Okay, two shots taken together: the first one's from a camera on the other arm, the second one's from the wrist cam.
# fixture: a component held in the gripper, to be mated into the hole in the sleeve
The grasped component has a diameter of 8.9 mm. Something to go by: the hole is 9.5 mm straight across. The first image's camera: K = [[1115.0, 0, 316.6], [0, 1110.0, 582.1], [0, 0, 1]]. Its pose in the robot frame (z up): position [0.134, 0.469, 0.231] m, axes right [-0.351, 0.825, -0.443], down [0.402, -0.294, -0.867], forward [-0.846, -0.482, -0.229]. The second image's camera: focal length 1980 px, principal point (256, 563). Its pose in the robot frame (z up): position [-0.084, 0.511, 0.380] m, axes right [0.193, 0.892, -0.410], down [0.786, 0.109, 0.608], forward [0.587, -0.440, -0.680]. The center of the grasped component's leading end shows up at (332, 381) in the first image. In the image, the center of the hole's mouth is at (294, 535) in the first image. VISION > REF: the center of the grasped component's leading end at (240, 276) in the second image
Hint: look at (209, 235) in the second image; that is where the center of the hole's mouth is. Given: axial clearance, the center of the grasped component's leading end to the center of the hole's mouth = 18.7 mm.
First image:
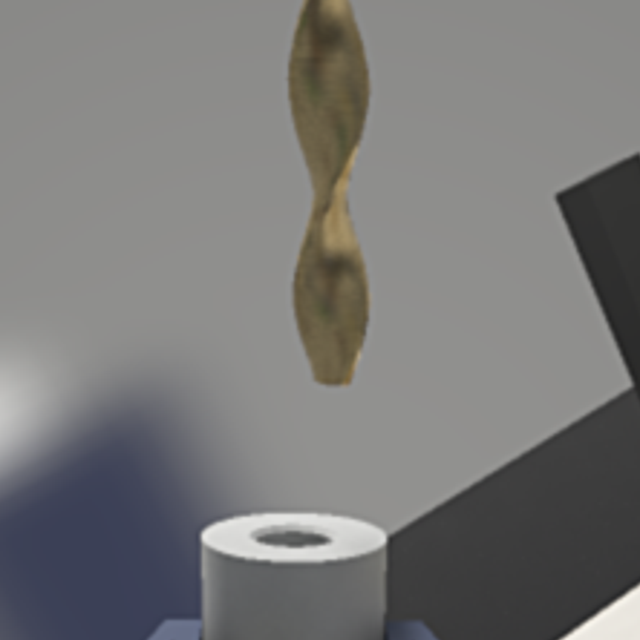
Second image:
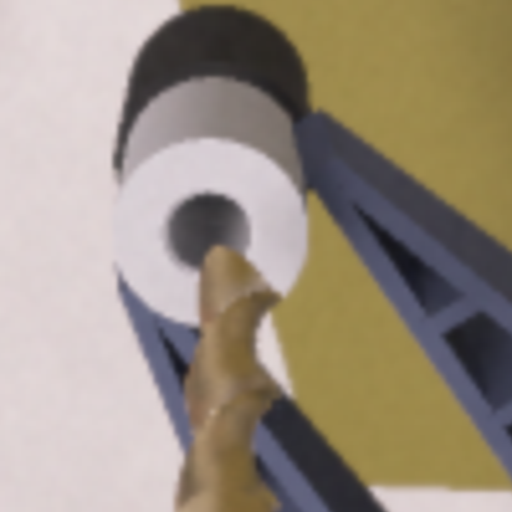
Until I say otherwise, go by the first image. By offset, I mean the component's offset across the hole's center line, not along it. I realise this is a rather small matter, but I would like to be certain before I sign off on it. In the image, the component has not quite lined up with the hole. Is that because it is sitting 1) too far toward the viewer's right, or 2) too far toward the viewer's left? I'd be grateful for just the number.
1
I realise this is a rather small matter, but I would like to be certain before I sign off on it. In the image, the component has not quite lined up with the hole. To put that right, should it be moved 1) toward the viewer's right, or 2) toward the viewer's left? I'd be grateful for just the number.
2
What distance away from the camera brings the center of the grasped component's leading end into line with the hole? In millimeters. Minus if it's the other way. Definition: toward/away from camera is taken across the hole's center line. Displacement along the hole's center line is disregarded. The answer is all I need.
0
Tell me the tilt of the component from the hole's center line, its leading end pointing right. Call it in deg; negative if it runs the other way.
2
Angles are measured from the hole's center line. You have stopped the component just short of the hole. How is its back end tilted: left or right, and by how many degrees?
Left, 2°
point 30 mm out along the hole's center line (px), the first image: (296, 280)
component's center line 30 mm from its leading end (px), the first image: (329, 101)
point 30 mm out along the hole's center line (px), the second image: (203, 335)
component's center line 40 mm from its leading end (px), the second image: (230, 452)
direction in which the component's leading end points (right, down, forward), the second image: [0.02, -0.51, 0.86]
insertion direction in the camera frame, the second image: [0.00, -0.48, 0.88]
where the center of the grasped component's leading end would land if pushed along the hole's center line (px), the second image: (242, 218)
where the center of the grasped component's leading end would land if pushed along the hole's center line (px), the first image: (329, 536)
